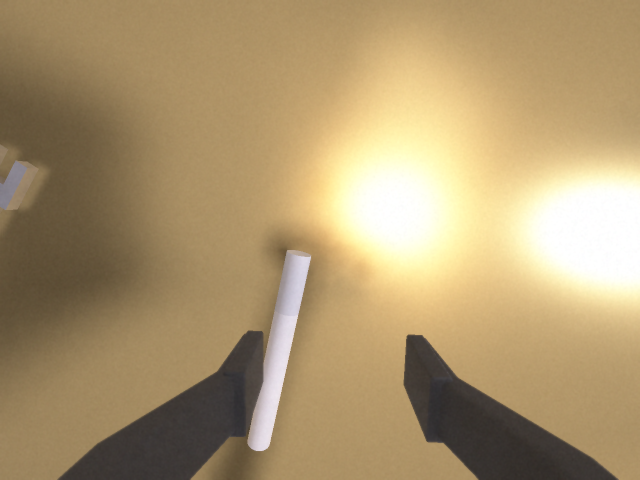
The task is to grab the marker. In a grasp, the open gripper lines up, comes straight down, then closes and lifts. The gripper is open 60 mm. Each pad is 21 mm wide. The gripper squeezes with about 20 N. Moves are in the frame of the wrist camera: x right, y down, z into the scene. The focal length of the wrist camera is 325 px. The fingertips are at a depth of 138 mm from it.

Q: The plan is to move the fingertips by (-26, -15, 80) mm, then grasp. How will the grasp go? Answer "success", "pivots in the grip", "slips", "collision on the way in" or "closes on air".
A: success

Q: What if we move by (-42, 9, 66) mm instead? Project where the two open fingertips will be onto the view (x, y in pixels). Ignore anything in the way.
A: (215, 333) and (310, 335)

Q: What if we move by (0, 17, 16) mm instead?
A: (269, 380) and (395, 383)

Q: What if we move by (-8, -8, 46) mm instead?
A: (264, 314) and (370, 316)

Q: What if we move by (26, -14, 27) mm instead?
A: (323, 309) and (441, 312)

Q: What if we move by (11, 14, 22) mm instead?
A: (293, 369) and (415, 372)

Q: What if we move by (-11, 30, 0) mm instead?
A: (236, 427) and (377, 431)

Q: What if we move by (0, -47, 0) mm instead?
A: (263, 247) and (404, 250)
